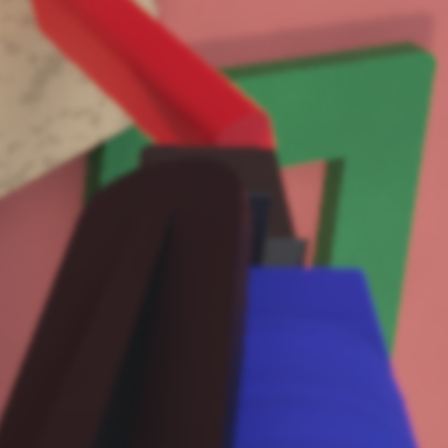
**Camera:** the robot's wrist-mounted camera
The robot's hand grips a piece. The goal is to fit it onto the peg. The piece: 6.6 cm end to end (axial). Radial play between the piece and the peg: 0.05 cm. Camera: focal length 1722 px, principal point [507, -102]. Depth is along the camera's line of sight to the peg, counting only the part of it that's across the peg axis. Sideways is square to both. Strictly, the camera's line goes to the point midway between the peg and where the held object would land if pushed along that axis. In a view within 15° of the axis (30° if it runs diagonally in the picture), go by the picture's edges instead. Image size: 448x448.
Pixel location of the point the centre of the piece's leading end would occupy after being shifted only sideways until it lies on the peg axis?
[274, 188]
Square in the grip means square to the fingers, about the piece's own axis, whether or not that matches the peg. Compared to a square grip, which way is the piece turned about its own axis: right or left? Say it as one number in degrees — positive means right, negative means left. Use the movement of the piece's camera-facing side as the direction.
19
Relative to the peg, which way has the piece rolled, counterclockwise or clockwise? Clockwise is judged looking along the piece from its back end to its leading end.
Clockwise
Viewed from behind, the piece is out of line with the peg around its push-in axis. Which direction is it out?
Clockwise
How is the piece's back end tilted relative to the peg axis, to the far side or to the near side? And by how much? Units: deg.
Near side, 22°
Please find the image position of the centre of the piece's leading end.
[199, 227]
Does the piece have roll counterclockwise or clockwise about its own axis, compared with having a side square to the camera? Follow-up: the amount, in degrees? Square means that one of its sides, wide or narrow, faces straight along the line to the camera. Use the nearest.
Clockwise, 13°
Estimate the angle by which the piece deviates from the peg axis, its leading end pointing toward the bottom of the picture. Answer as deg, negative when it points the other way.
-18
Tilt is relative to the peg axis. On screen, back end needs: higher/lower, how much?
Higher, 18°
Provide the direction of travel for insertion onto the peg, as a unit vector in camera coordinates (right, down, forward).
[-0.65, -0.41, 0.64]
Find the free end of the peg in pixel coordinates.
[248, 164]
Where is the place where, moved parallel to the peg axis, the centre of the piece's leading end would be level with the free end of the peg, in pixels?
[173, 202]
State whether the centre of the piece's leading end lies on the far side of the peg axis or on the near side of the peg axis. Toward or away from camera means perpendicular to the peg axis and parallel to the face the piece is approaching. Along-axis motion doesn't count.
Near side
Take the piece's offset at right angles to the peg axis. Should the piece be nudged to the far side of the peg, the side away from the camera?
Yes
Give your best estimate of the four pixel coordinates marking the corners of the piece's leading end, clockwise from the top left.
[139, 142], [277, 145], [255, 307], [122, 308]
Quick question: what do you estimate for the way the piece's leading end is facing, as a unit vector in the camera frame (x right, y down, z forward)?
[-0.24, -0.38, 0.89]
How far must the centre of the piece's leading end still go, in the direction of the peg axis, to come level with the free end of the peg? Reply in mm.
5 mm
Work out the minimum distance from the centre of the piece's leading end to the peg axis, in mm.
10 mm
